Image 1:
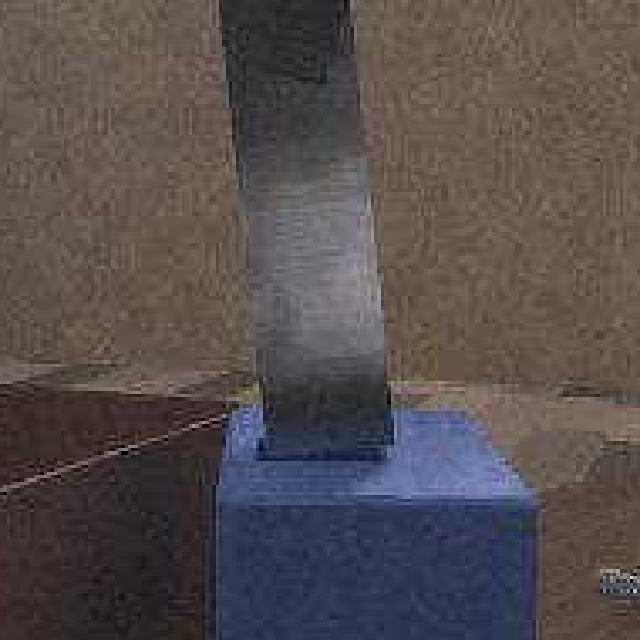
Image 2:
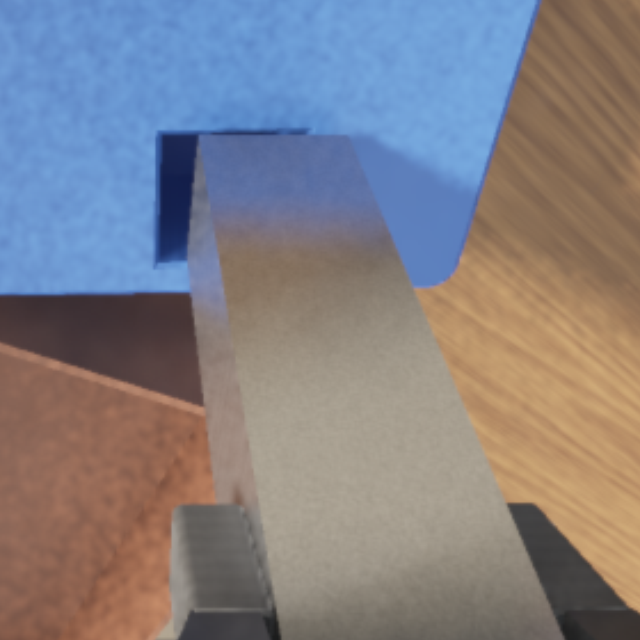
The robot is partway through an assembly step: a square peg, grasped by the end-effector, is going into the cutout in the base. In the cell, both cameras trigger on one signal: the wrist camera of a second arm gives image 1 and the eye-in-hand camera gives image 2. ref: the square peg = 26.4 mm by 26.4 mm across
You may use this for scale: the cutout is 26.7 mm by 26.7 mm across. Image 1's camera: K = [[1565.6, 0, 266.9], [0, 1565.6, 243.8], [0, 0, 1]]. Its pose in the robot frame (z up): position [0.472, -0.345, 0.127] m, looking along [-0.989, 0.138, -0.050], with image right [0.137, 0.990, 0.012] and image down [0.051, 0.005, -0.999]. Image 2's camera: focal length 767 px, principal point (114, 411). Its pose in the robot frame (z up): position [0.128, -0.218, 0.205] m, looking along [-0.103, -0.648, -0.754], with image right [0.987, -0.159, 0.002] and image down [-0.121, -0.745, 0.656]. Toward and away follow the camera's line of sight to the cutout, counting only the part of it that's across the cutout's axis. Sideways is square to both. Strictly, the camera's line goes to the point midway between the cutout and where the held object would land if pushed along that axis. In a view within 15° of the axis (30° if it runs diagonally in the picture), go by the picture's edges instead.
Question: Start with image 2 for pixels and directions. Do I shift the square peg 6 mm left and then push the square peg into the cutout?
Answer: Not yet. Swing the square peg's back end 2° right and 6° to the near side, pivoting on its tip. Then make that move, and push it straight in.
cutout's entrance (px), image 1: (320, 449)
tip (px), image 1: (330, 439)
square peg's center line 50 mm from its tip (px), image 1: (306, 206)
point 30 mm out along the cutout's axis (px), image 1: (322, 311)
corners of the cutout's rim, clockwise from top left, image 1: (259, 437), (377, 439), (386, 461), (258, 460)
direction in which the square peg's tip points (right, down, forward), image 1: [0.11, 0.99, 0.05]
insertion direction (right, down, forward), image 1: [-0.01, 1.00, 0.05]
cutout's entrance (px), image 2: (228, 203)
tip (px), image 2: (262, 200)
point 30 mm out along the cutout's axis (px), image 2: (249, 285)
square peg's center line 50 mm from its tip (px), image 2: (309, 392)
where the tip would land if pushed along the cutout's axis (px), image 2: (259, 193)
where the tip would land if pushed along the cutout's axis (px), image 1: (330, 454)
